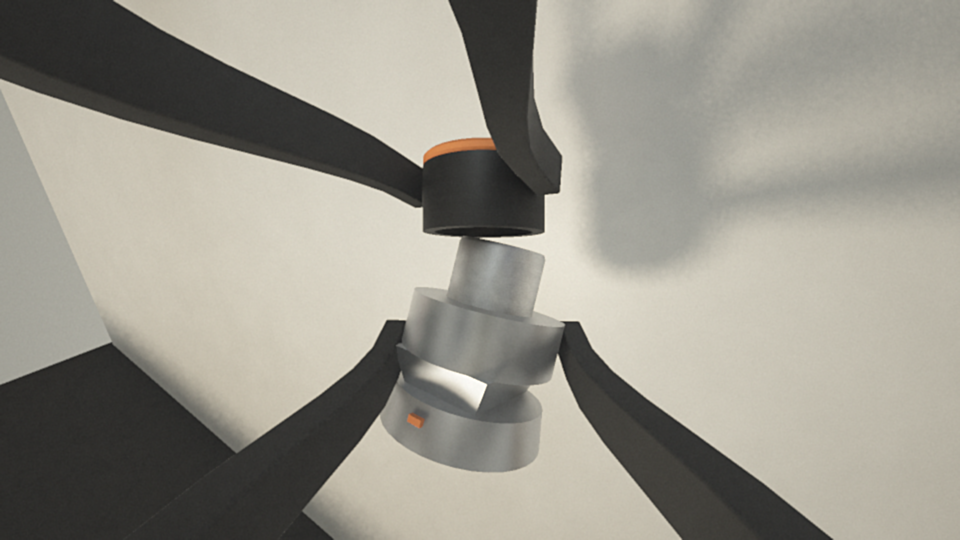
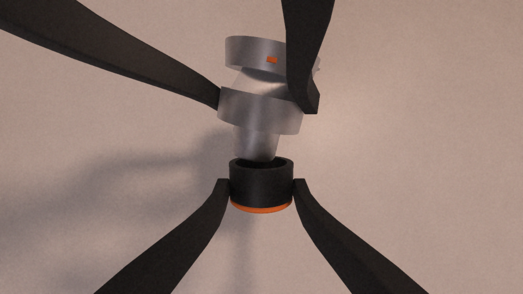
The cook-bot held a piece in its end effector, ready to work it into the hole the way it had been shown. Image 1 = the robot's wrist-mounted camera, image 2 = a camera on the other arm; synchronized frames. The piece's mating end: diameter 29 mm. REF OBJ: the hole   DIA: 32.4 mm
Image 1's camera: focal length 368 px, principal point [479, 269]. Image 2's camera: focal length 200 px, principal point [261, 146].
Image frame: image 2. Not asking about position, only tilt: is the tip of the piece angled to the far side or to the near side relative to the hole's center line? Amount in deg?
6.3° to the far side
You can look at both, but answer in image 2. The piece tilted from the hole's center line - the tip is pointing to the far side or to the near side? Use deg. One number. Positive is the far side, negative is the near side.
6.3
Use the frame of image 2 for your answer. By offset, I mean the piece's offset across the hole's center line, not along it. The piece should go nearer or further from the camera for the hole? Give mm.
Nearer, 3.3 mm.
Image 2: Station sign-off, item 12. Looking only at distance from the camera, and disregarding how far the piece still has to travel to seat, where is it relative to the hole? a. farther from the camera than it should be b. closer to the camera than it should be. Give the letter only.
a
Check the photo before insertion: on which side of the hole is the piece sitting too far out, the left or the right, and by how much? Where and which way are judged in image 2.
The left, 5.7 mm
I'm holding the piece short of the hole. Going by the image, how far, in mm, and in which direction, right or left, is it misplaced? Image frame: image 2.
5.7 mm, left
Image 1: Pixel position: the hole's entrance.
[483, 232]
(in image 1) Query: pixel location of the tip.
[503, 246]
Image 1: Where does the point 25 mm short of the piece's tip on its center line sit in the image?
[485, 319]
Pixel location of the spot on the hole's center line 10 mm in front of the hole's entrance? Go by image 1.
[483, 262]
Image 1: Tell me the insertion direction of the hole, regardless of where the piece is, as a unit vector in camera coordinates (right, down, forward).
[0.01, -1.00, 0.00]
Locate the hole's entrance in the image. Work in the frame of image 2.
[261, 161]
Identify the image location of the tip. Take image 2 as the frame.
[252, 153]
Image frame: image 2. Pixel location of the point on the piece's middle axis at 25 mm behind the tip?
[260, 115]
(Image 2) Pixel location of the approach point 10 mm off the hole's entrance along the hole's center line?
[261, 146]
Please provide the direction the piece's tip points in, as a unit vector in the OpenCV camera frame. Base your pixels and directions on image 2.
[-0.20, 0.94, 0.26]
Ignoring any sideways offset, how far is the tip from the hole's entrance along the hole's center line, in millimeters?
4.4 mm
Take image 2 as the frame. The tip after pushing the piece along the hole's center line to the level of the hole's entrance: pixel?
[252, 160]
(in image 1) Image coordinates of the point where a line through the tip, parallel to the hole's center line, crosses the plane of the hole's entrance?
[503, 232]
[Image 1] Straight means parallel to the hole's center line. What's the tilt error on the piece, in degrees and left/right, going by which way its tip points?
13.2° right
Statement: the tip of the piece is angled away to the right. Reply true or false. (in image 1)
true
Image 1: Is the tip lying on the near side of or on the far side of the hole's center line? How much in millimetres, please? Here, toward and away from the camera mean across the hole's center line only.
0.0 mm
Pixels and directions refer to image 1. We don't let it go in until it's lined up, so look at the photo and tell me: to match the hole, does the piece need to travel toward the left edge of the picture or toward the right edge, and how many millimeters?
Toward the left edge, 6.6 mm
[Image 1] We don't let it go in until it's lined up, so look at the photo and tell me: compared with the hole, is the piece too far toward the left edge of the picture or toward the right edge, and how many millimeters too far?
Toward the right edge, 6.6 mm
